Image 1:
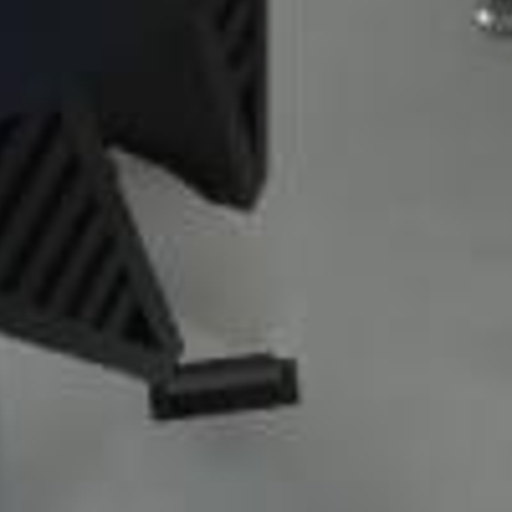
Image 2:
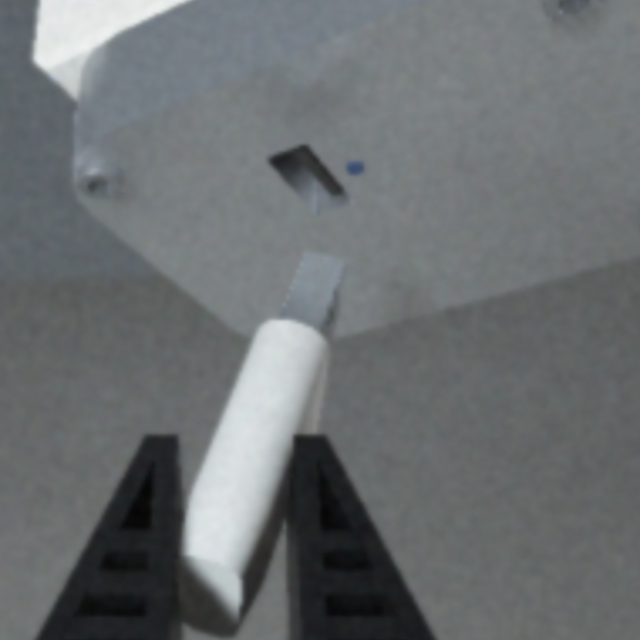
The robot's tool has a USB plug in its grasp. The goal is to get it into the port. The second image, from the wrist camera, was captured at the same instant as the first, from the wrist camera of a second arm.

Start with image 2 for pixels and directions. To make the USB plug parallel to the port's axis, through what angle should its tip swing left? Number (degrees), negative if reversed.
16.6

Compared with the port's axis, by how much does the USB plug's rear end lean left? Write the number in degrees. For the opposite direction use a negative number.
16.6

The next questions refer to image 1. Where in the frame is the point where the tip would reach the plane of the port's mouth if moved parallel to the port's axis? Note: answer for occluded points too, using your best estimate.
[240, 383]

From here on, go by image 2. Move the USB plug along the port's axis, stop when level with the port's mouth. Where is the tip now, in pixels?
[316, 187]

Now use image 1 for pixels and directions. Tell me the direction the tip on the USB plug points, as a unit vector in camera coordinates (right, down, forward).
[0.31, 0.20, 0.93]

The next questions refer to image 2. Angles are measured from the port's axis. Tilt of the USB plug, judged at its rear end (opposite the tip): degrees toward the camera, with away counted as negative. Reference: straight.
13.9°

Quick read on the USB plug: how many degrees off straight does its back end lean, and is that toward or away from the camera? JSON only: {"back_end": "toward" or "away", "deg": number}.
{"back_end": "toward", "deg": 13.9}

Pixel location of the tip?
[321, 293]

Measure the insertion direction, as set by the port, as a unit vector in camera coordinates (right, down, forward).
[0.00, -0.91, 0.42]

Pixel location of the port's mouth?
[311, 181]

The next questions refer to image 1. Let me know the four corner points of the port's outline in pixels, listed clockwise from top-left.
[145, 367], [296, 348], [304, 404], [151, 423]

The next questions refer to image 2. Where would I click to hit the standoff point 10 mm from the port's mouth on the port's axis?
[314, 257]

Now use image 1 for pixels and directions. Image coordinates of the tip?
[234, 311]

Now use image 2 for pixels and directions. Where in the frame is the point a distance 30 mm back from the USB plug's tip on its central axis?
[236, 521]

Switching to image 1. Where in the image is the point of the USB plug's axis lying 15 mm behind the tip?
[160, 264]

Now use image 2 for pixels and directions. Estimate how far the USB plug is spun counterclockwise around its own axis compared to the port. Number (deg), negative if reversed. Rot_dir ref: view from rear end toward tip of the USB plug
-30.7

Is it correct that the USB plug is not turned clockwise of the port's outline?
No

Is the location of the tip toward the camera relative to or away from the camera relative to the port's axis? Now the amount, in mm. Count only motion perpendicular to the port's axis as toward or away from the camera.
Away, 1.2 mm

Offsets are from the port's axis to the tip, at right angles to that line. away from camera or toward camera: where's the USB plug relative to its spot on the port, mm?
away from camera, 1.2 mm

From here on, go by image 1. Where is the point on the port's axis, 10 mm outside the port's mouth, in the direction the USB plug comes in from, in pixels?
[219, 334]

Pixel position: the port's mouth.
[224, 385]

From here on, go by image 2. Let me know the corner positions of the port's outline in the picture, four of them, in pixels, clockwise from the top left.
[264, 158], [306, 143], [355, 203], [316, 216]

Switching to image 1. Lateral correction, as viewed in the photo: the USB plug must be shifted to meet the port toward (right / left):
Left

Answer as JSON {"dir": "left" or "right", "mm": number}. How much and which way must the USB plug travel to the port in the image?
{"dir": "left", "mm": 1.3}
